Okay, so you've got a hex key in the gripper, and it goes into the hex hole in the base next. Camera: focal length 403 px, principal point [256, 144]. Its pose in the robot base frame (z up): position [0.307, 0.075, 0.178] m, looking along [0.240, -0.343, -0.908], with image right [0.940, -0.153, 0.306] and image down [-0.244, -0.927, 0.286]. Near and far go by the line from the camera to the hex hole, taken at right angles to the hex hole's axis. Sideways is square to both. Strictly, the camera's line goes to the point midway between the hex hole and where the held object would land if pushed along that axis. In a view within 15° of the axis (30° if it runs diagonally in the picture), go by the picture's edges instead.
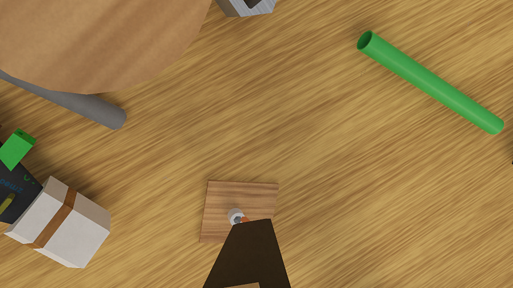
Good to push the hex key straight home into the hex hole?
Not yet. Tilt the hex key's back end 6 deg left and 6 deg away from the camera, pivoting on its tip. Twist it 3 deg clockwise, as seen from its back end. Move the hex key 2.5 mm left and 1.3 mm away from the camera. Then guide it straight in.
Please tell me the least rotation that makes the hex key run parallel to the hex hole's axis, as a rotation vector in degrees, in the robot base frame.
[7, -4, 0]
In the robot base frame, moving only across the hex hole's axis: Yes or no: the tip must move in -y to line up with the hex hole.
Yes
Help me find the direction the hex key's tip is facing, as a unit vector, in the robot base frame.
[-0.06, -0.12, -0.99]
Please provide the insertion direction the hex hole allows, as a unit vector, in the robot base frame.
[0.00, 0.00, -1.00]
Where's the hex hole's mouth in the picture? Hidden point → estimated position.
[237, 219]
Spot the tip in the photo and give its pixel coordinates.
[243, 219]
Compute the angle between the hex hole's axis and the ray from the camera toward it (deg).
32 deg
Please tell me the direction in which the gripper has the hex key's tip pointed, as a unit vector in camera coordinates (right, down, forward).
[-0.34, -0.15, 0.93]
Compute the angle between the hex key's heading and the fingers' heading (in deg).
21 deg
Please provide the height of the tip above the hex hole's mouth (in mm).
4.7 mm
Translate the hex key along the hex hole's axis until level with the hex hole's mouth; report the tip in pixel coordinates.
[240, 215]
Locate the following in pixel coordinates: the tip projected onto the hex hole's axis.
[240, 224]
